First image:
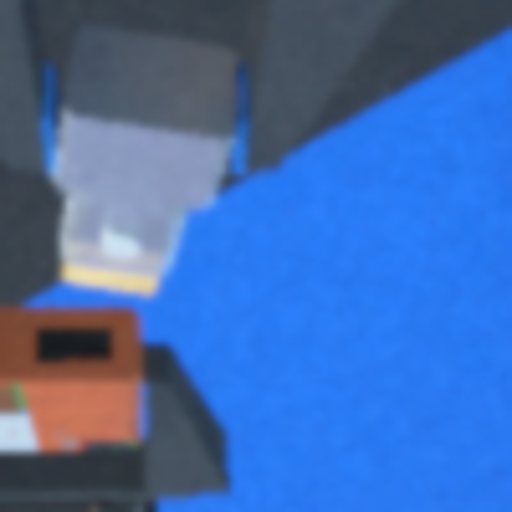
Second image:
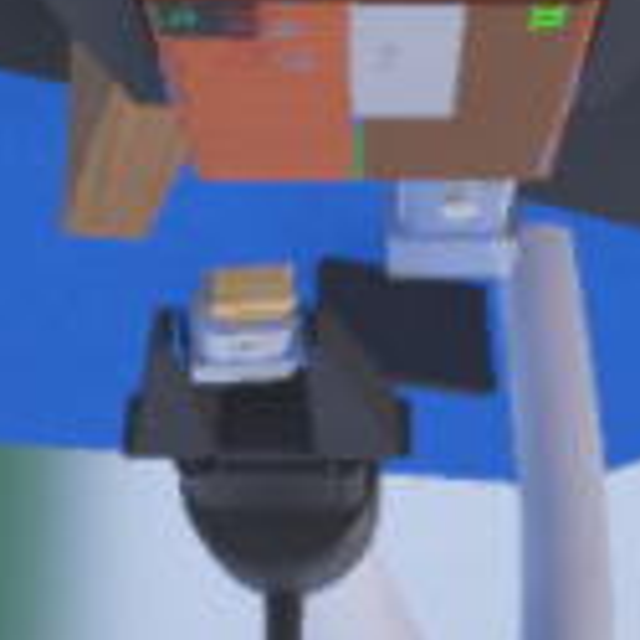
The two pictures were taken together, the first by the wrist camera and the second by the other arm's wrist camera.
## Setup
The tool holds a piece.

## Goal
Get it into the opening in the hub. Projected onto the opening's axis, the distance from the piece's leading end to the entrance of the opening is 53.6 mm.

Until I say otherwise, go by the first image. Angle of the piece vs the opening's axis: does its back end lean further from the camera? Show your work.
Leading end at (110, 270)
50 mm back along its center line: (149, 101)
If it were straight, that would be at (100, 125)
The difference has a component of 21.8 px further from the camera
At about 5.87 px/mm, that's 21.8 / 5.87 = 3.7 mm
Its back end leans asin(3.7 / 50) = 4° that way, so its leading end points nearer to the camera
Answer: Yes

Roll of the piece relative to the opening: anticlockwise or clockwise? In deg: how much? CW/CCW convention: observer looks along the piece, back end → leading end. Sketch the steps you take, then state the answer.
Across its leading end, its midline runs from (67, 263) to (153, 277)
Matched to the opening, that would run from (67, 267) to (153, 273)
So it's rolled about 6° clockwise
Answer: 6 degrees clockwise

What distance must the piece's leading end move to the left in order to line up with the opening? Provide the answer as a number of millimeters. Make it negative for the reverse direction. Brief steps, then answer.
Leading end at (110, 270), opening at (74, 344)
Gap along the axis ≈ 53.6 mm
Pushed straight in, it lands at (117, 371)
Its miss has a component of 39.6 px to the right
Scale that way ≈ 4.53 px/mm
Offset = 39.6 / 4.53 = 8.7 mm
Answer: 8.7

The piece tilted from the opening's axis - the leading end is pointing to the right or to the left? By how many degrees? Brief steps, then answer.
Leading end at (110, 270)
50 mm back along its center line: (149, 101)
If it were straight, that would be at (100, 125)
The difference has a component of 52.0 px to the right
At about 6.91 px/mm, that's 52.0 / 6.91 = 7.5 mm
Its back end leans asin(7.5 / 50) = 9° that way, so its leading end points to the left
Answer: 9 degrees left

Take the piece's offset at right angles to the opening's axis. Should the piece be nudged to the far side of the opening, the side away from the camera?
Yes
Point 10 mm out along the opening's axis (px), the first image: (71, 327)
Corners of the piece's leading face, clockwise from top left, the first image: (70, 246), (155, 259), (151, 294), (64, 281)
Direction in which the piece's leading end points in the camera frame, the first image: [-0.14, 0.57, 0.81]
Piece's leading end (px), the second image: (252, 284)
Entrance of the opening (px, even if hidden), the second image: (284, 130)
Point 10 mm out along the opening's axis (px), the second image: (287, 157)
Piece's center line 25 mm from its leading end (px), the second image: (246, 314)
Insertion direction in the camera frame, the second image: [0.00, -0.51, -0.86]
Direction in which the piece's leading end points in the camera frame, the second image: [0.14, -0.42, -0.90]
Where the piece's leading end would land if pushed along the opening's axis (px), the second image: (223, 165)
